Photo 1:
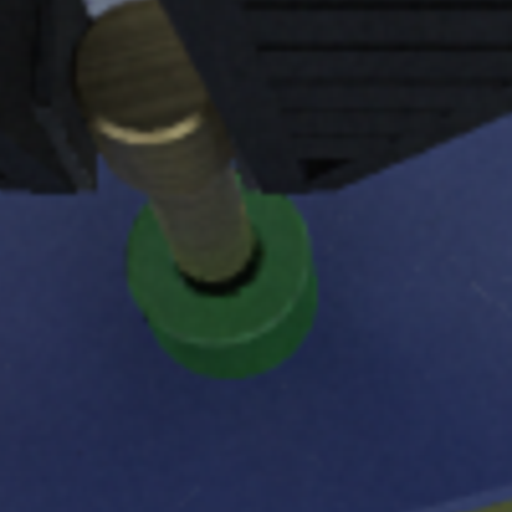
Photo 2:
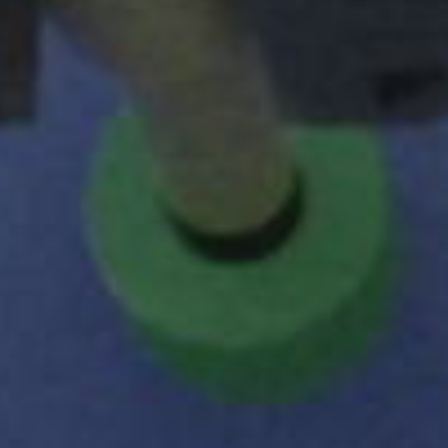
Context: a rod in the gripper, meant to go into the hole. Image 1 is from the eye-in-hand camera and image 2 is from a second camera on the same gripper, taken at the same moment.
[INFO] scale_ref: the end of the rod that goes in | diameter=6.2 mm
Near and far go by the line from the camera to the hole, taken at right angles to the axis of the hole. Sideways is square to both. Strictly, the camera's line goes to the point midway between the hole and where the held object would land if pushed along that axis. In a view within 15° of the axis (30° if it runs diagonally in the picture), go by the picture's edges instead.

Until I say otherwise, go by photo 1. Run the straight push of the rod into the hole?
Yes. It's lined up and straight, so guide it straight in.
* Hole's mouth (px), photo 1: (217, 254)
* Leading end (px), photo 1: (212, 241)
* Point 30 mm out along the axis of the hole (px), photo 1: (164, 105)
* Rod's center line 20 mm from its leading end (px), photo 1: (177, 146)
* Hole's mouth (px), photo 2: (235, 196)
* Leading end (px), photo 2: (226, 169)
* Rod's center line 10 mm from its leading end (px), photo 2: (201, 93)
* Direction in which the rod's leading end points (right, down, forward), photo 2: [0.00, 0.30, 0.95]
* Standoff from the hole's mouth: 3.6 mm
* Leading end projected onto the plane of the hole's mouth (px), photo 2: (235, 193)
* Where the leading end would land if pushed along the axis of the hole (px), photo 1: (217, 255)

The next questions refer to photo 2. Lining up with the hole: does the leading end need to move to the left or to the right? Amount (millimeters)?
0.0 mm
